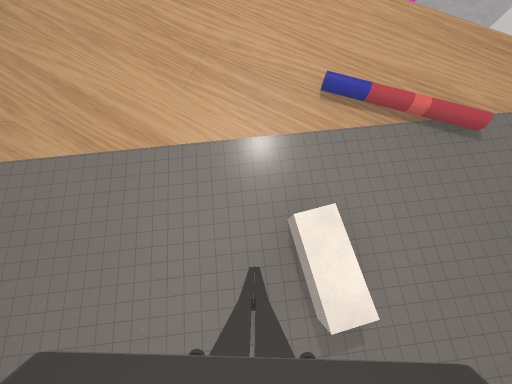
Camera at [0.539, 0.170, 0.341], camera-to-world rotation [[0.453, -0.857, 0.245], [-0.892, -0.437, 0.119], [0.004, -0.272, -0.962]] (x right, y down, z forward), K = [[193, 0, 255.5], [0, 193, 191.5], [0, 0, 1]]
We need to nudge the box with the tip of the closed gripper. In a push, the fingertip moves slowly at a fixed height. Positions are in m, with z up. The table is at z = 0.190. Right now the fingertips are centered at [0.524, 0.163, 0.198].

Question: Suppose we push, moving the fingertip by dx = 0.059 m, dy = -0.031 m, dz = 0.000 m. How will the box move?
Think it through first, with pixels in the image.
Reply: The push goes from [254, 271] to [327, 216].
In the image, it goes mostly right.
The center of mass is at [326, 261].
The push's line passes above the center of mass.
Pushing right, above the center of mass, turns it clockwise.
Answer: It slides, and turns clockwise by about 40° (seen from above).
